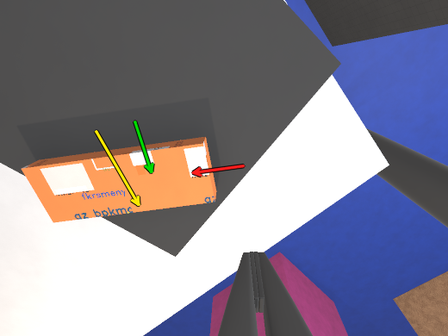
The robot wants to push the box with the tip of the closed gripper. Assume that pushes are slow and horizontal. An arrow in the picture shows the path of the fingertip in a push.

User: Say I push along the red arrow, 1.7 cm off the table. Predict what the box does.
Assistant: It slides along with almost no turn.

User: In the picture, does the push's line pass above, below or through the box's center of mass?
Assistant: Through it

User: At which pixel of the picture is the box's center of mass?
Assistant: (127, 181)

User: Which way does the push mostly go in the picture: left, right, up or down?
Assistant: left

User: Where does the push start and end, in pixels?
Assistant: From (243, 166) to (193, 172)
